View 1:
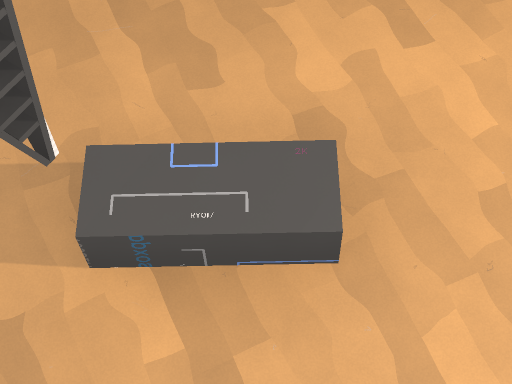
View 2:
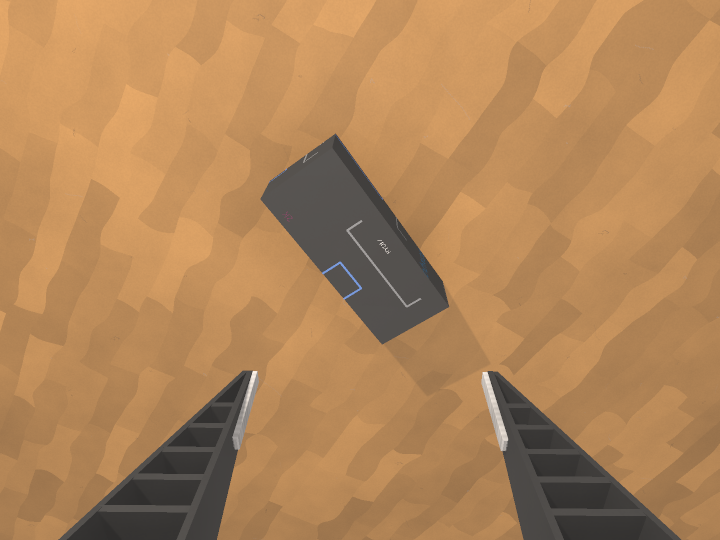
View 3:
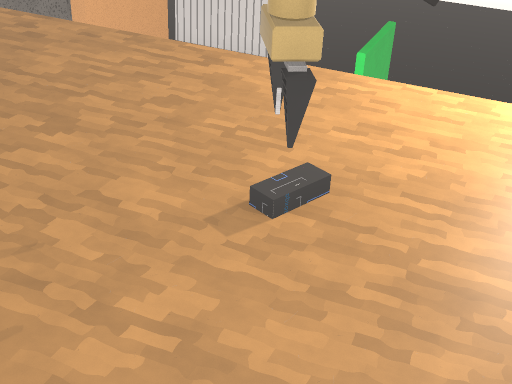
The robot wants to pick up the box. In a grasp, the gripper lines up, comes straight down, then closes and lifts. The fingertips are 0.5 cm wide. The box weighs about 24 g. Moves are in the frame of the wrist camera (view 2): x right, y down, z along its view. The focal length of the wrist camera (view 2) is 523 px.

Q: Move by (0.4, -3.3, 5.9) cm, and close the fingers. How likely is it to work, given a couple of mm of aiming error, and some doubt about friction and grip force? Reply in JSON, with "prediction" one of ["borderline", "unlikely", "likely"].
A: {"prediction": "borderline"}
